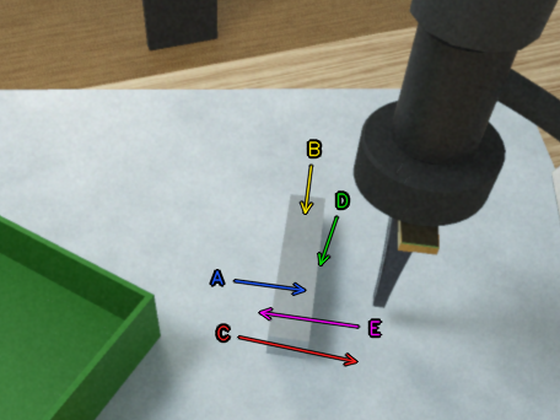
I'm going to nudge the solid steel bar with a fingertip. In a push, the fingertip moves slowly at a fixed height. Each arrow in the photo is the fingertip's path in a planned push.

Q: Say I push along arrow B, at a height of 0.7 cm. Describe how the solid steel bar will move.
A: It slides along with almost no turn.
